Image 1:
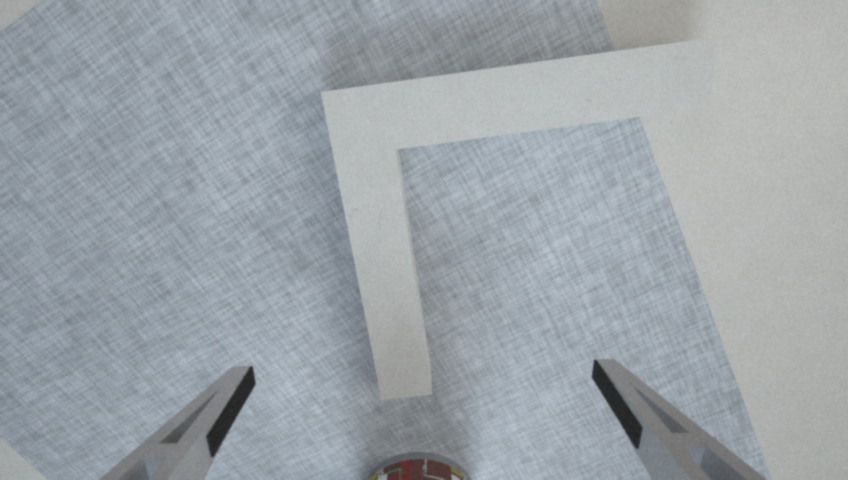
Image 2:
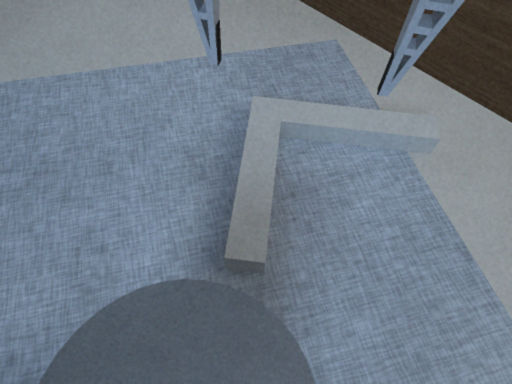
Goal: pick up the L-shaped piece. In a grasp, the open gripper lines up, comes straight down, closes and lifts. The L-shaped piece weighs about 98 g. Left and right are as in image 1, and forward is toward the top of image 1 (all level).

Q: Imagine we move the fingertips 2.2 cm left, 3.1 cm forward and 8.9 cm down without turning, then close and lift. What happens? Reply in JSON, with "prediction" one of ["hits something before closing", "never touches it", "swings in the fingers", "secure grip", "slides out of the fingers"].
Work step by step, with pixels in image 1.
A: Open fingertips: (272, 179) and (467, 176)
Their height above the table: 0.7 cm
Way in: clear.
The fingers overlap it by 1.0 cm from their tips.
Width at the pads: 2.4 cm
Once gripped, the pads press on it about 5° from head-on.
Weight: about 98 g
Center of mass: (453, 185), 3.5 cm horizontally from the middle of where it's gripped
The pads can hold that.
Answer: {"prediction": "secure grip"}
